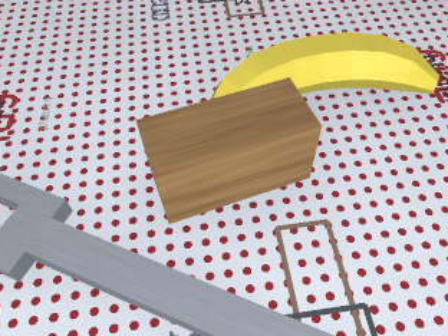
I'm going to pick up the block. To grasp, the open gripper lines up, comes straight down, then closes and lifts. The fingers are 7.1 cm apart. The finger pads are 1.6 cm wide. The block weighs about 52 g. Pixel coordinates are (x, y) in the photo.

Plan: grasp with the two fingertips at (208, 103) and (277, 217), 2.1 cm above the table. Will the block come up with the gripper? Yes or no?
Yes
